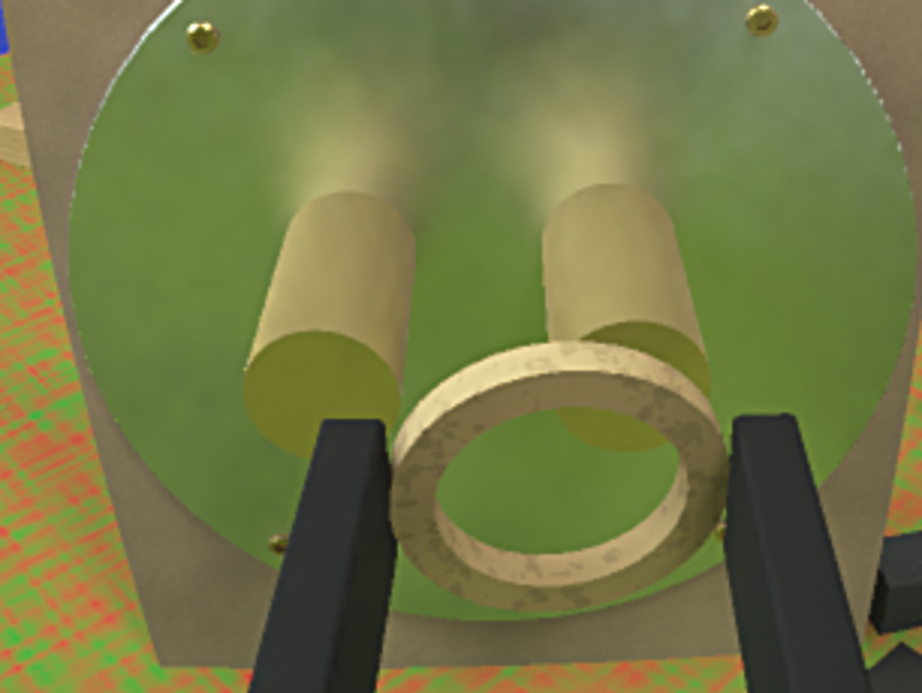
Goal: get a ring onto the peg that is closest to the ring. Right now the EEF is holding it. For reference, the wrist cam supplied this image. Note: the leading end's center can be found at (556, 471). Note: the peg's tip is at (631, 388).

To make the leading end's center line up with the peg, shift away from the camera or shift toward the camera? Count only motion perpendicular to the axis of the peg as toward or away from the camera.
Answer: Away
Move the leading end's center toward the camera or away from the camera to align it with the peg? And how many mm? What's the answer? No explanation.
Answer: Away, 9 mm
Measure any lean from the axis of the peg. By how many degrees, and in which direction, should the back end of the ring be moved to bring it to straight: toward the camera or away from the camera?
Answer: 6°, toward the camera
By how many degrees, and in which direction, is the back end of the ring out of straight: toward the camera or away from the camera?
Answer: 6°, away from the camera
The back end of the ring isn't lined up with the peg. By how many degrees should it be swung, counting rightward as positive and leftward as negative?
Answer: -4°
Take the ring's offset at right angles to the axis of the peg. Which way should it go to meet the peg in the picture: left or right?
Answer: Right
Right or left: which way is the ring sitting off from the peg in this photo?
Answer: left
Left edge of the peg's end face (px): (552, 397)
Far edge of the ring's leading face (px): (571, 578)
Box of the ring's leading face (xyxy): [388, 340, 721, 581]
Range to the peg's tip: 19.3 cm
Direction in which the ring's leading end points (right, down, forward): [-0.12, -0.58, 0.81]
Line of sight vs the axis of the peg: 35 degrees
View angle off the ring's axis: 45 degrees
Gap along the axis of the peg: 29 mm
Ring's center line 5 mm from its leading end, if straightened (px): (558, 496)
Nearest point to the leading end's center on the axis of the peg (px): (651, 515)
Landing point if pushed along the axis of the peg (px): (548, 346)
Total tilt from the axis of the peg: 7 degrees
